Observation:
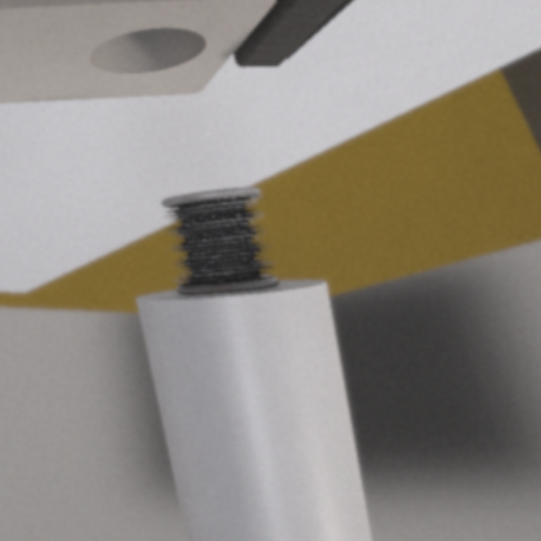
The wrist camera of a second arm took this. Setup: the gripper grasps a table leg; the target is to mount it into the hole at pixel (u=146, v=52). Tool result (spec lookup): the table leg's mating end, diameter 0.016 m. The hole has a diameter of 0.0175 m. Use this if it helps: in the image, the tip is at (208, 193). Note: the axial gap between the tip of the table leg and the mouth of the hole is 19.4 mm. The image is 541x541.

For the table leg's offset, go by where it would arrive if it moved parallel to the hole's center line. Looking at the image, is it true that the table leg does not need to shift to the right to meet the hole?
Yes
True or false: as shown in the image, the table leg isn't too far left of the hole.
True
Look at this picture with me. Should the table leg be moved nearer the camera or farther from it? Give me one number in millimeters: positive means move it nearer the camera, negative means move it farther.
+16.3 mm
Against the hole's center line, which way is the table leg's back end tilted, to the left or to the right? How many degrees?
1.3° right
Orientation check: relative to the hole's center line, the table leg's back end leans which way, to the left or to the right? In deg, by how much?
1.3° right
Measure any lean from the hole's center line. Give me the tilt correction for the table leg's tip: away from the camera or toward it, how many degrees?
Away from the camera, 6.7°
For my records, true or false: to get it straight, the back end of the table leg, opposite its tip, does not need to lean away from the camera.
True
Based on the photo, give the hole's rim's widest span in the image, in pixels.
118
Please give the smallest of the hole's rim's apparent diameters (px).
43
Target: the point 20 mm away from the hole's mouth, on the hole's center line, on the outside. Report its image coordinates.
(166, 181)
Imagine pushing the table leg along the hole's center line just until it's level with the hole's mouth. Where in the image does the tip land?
(189, 81)
